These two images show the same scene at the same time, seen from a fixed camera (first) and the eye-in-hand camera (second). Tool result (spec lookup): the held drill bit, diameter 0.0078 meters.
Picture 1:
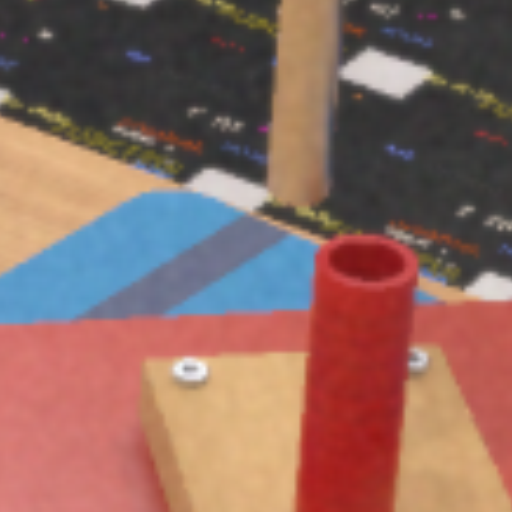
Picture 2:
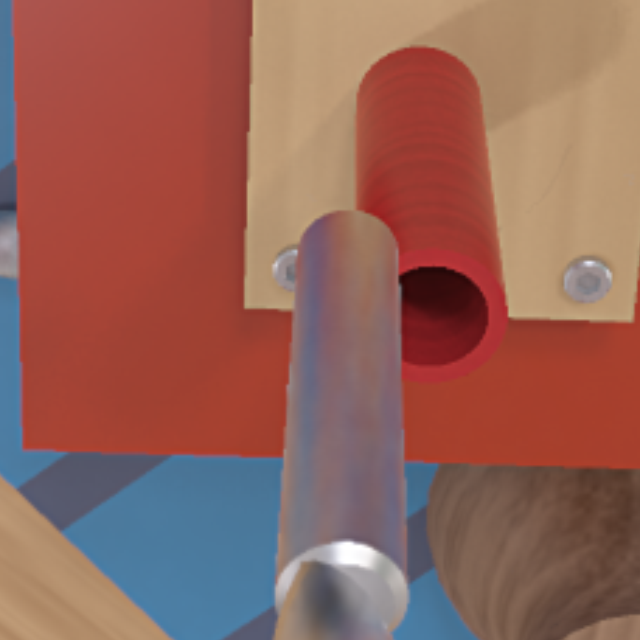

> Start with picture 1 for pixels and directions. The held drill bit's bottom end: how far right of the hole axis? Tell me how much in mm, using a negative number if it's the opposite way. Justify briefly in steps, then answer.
Leading end at (297, 193), hole at (366, 260)
Gap along the axis ≈ 4.9 mm
Pushed straight in, it lands at (294, 227)
Its miss has a component of 74.9 px left
Scale that way ≈ 8.16 px/mm
Offset = 74.9 / 8.16 = 9.2 mm
Answer: -9.2

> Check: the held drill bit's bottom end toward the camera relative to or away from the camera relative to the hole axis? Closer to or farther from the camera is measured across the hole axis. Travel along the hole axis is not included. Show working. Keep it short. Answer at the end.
Picture 1: leading end at (297, 193), hole at (366, 260)
Picture 2: leading end at (347, 249), hole at (430, 317)
Let g be the gap along the axis, d the offset away from picture 1's camera, and s the offset to the right in picture 1
s ≈ -9.2 mm
In picture 1 it looks 7.4 mm out along the axis: 0.86 g + 0.52 d + 0.01 s = 7.4
In picture 2 it looks -5.6 mm out along the axis: 0.51 g - 0.8 d + 0.32 s = -5.6
Solving: g = 4.8 mm, d = 6.4 mm
Answer: away
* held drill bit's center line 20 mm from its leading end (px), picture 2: (345, 389)
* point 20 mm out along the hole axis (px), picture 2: (438, 457)
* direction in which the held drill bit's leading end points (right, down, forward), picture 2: [-0.05, -0.40, 0.91]
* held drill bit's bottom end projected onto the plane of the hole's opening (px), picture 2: (348, 220)
